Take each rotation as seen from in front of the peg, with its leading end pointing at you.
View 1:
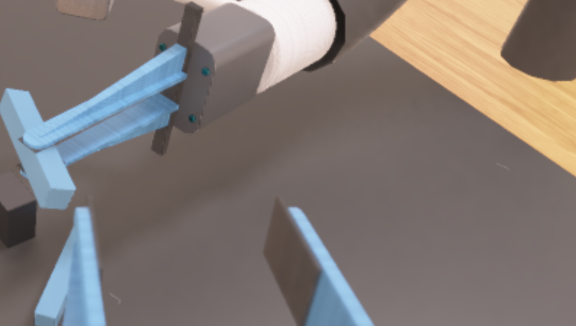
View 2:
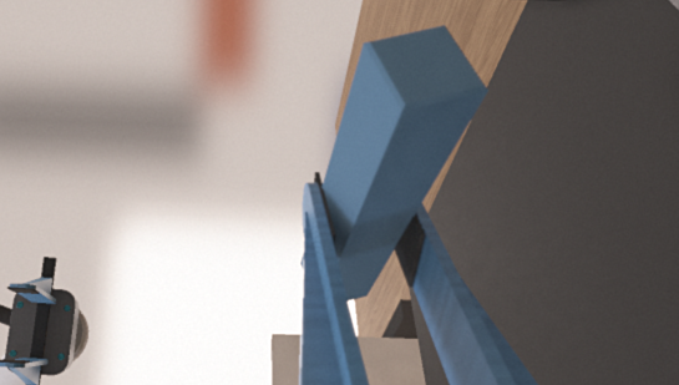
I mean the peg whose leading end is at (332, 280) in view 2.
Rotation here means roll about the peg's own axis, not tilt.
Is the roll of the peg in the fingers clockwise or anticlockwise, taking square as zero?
clockwise
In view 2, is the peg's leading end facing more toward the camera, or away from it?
away
